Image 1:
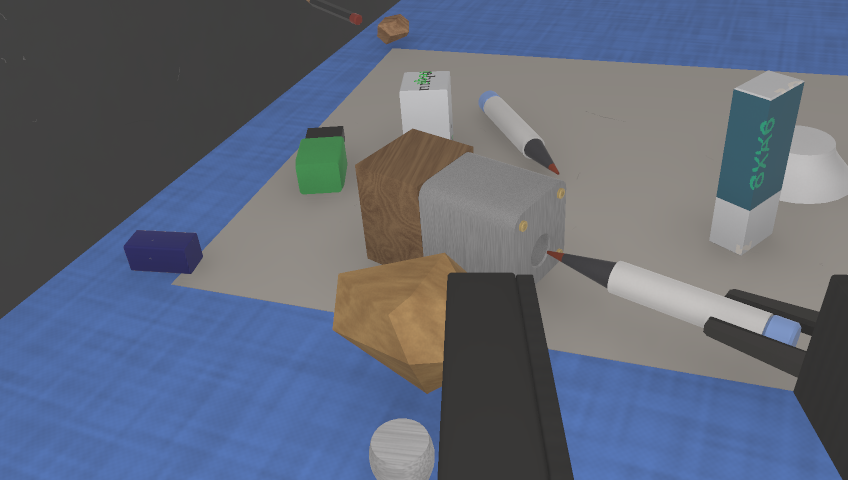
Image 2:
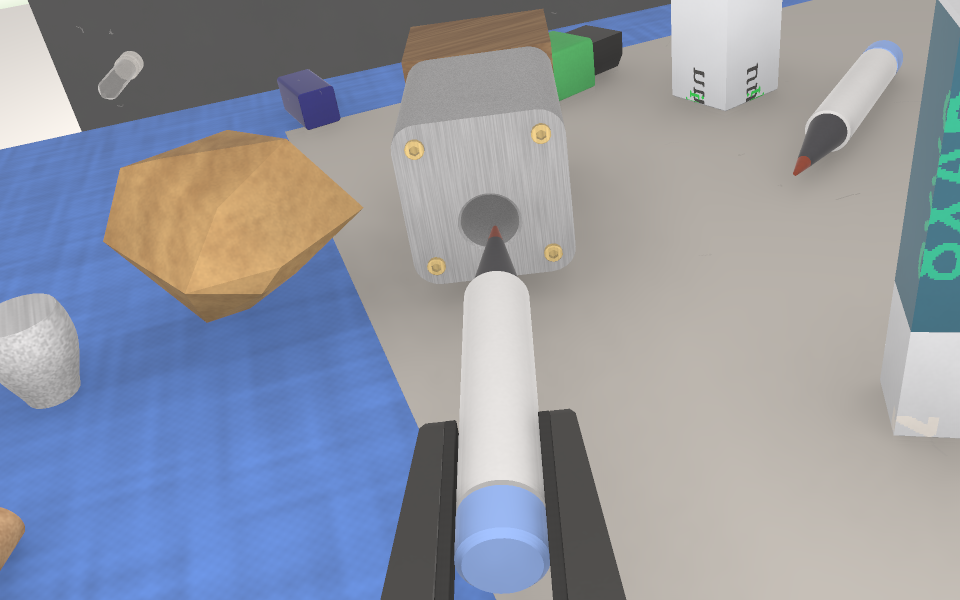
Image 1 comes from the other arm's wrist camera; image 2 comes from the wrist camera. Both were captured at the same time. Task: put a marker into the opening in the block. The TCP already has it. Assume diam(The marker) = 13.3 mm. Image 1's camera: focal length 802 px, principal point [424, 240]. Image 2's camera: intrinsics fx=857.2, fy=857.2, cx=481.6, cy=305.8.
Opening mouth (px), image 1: [540, 250]
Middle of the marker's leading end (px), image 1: [547, 252]
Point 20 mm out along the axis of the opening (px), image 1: [583, 266]
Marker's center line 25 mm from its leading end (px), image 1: [602, 271]
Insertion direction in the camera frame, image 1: [-0.78, -0.31, 0.54]
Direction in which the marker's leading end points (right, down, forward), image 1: [-0.78, -0.31, 0.54]
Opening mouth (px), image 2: [490, 222]
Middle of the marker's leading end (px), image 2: [495, 228]
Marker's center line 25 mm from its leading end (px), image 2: [496, 284]
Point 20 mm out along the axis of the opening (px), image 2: [490, 265]
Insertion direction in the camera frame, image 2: [0.00, -0.55, 0.84]
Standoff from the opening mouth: 2.5 mm
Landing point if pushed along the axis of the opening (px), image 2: [494, 223]
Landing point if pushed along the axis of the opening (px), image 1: [542, 250]
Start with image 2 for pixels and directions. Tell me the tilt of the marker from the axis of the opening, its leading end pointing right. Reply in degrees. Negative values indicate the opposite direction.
0
